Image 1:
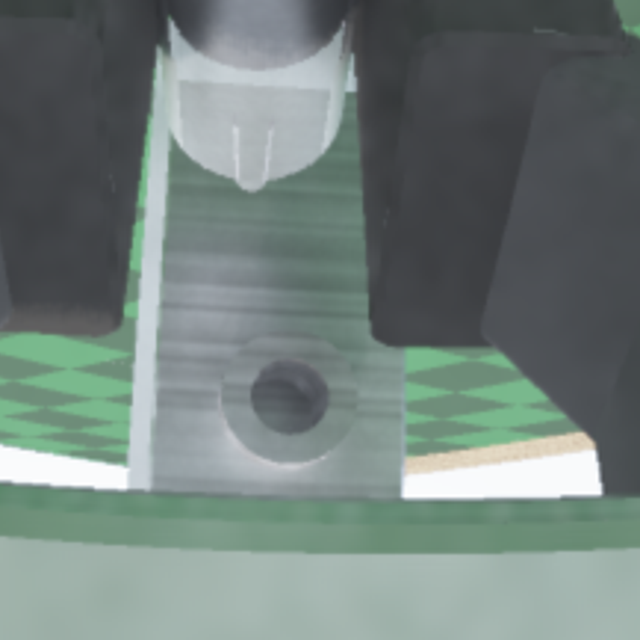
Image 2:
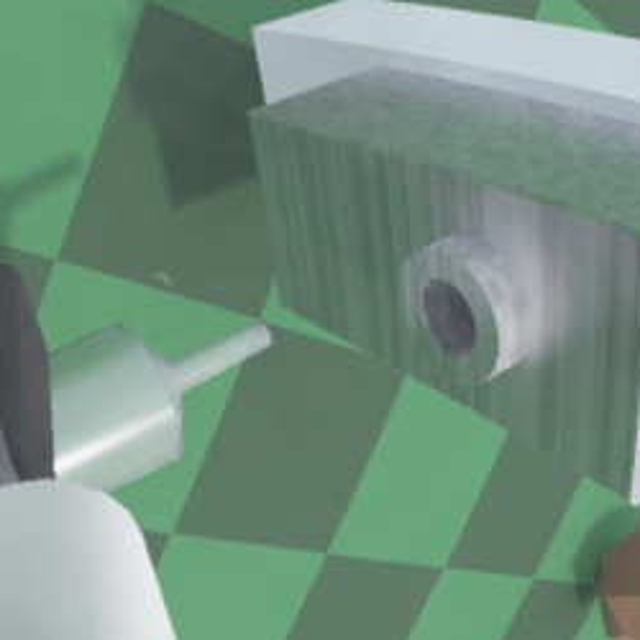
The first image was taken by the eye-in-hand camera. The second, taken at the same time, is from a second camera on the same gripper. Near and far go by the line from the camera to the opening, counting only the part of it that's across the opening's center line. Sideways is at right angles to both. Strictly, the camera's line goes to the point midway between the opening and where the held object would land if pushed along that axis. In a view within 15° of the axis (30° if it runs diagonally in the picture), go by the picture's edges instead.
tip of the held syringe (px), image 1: (251, 177)
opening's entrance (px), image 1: (290, 396)
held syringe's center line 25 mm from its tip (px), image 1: (256, 29)
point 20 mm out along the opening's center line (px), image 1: (320, 349)
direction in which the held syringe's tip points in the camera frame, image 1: [0.01, 0.53, 0.85]
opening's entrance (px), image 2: (447, 318)
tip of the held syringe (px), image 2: (263, 332)
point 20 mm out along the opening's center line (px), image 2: (276, 406)
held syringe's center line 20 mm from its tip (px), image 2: (94, 414)
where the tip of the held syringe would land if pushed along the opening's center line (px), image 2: (324, 303)
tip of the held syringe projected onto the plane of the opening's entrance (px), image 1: (244, 206)
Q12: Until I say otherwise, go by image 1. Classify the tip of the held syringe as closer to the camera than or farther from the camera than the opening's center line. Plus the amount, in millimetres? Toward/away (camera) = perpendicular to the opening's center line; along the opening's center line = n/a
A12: farther, 16.6 mm
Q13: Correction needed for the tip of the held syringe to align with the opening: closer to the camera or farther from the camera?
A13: closer
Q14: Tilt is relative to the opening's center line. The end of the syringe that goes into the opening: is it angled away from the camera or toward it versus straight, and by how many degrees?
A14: Toward the camera, 4°
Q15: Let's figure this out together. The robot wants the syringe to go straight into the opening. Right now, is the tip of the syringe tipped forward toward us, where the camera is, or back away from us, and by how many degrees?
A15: Forward toward us, 4 degrees.
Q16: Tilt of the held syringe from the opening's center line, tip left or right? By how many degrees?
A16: right, 6 deg
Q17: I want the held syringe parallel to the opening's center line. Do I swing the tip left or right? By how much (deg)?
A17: left, 6 deg
